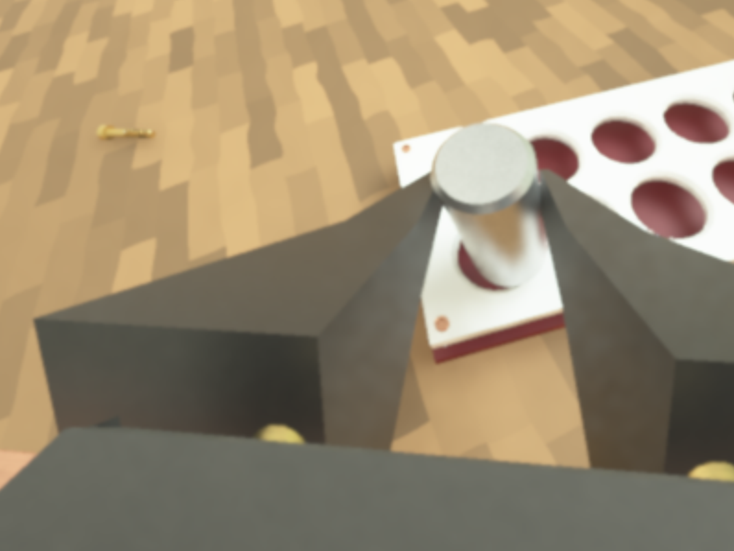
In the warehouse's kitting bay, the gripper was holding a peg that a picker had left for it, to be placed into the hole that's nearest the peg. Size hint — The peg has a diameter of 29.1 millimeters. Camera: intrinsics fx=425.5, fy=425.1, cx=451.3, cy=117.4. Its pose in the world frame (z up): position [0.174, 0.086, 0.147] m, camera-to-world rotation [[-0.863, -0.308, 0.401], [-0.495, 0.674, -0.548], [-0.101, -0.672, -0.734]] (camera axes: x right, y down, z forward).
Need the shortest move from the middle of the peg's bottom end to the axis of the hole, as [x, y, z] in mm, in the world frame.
[6.4, 1.3, 0.0]
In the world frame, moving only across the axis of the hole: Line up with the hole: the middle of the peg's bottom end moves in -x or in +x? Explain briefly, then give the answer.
Move right ≈ -6.3 mm, along [-0.89, -0.46, 0.00]
Move away from the camera ≈ 1.8 mm, along [0.46, -0.89, 0.00]
x: -6.3 × -0.89 + 1.8 × 0.46 = 6.4 mm
Final answer: +x
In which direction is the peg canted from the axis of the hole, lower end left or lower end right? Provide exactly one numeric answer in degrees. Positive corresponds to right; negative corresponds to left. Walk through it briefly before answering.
Lower end at (509, 249)
50 mm back along its center line: (489, 187)
If it were straight, that would be at (509, 175)
The difference has a component of 20.4 px left
At about 3.36 px/mm, that's 20.4 / 3.36 = 6.1 mm
Its top leans asin(6.1 / 50) = 7° that way, so its lower end points right
Final answer: 7
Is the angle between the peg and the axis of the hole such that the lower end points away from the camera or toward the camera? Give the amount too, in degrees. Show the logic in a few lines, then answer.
If it were straight, the peg would be seen about 25° from end-on
It's seen about 21° from end-on
Its top leans 25 - 21 = 4° toward the camera, so its lower end points away from the camera
Final answer: Away, 4°
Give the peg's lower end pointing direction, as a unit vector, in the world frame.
[-0.07, -0.13, -0.99]
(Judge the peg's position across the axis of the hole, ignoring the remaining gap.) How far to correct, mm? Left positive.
6.3 mm
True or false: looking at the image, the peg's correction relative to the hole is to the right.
False
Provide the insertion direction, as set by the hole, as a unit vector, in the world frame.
[0.00, 0.00, -1.00]
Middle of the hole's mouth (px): (493, 250)
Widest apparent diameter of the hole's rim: 76 px
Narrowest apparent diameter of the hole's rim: 71 px
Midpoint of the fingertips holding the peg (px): (491, 184)
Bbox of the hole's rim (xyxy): [456, 217, 531, 288]
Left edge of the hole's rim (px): (455, 250)
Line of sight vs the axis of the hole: 25°
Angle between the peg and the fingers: 49°
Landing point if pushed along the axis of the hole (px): (509, 255)
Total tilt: 8°
